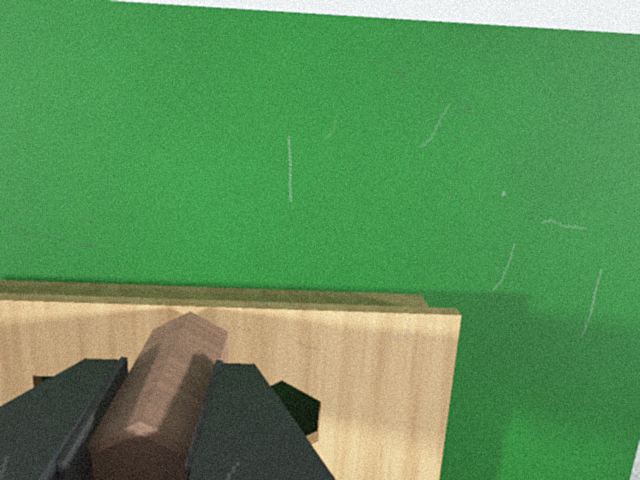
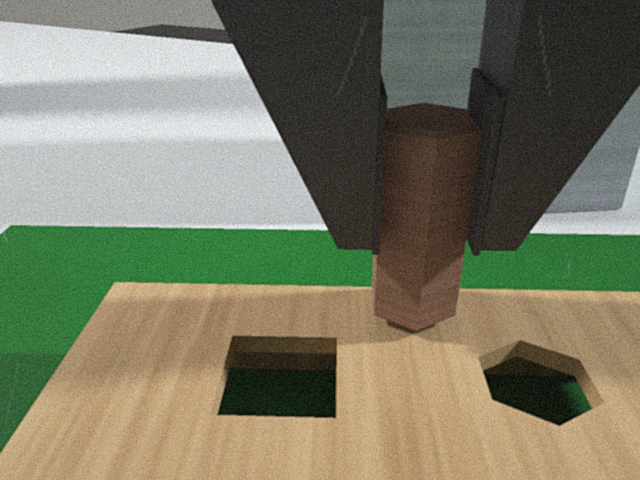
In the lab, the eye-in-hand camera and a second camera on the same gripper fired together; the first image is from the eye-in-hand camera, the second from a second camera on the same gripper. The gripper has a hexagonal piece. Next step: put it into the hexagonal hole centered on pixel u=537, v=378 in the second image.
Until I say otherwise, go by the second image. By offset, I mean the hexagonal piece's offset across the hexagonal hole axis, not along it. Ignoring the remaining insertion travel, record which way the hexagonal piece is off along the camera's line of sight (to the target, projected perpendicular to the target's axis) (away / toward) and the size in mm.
Away, 9.4 mm

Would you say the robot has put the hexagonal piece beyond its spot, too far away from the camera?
Yes

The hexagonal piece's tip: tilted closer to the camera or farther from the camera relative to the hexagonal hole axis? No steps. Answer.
Farther

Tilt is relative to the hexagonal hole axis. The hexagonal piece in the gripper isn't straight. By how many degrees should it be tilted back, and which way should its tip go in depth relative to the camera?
2°, tip toward the camera
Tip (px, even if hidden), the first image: (192, 347)
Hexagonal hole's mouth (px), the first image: (280, 420)
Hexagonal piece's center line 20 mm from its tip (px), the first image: (162, 421)
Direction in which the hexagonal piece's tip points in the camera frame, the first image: [-0.03, -0.31, 0.95]
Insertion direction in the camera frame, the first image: [-0.04, -0.28, 0.96]
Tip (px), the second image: (411, 305)
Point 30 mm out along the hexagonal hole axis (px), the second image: (591, 166)
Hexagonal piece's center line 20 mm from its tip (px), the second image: (422, 189)
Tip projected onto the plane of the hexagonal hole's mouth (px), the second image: (410, 311)
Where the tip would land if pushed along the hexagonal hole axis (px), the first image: (193, 343)
